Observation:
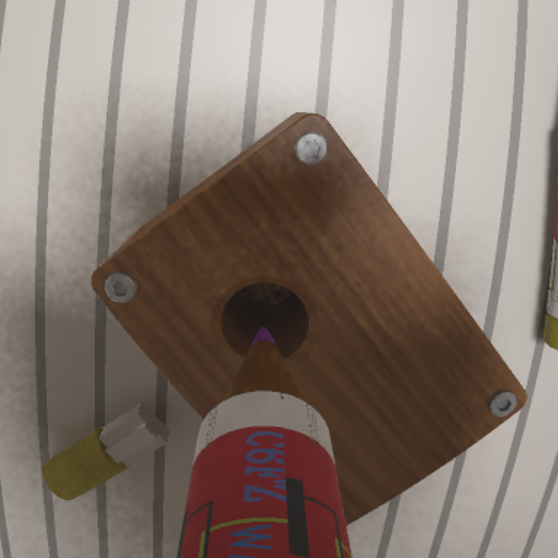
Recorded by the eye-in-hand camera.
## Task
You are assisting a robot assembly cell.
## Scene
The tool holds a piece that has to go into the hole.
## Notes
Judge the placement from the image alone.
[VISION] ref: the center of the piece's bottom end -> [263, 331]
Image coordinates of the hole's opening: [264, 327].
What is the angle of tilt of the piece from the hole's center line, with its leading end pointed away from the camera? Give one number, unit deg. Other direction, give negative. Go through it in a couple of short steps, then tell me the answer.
Leading end at [263, 331]
50 mm back along its center line: [264, 524]
If it were straight, that would be at [262, 503]
The difference has a component of 21.3 px farther from the camera
At about 6.97 px/mm, that's 21.3 / 6.97 = 3.1 mm
Its rear end leans asin(3.1 / 50) = 4° that way, so its leading end points closer to the camera
So: -4

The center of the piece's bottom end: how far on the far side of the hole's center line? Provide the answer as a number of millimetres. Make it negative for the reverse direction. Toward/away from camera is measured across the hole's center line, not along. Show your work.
Leading end at [263, 331], hole at [264, 327]
Gap along the axis ≈ 6.3 mm
Pushed straight in, it lands at [263, 318]
Its miss has a component of 8.4 px closer to the camera
Scale that way ≈ 4.82 px/mm
Offset = 8.4 / 4.82 = 1.7 mm
So: -1.7
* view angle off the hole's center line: 21°
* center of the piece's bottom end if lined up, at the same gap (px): [264, 339]
